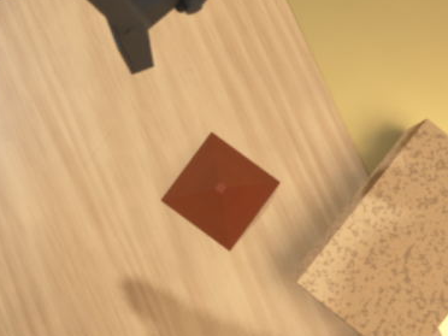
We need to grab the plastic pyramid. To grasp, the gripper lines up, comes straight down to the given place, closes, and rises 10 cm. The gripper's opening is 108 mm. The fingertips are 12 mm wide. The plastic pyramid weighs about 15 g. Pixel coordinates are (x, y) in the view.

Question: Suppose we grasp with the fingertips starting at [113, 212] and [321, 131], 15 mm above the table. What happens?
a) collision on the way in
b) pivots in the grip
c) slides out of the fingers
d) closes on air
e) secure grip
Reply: c
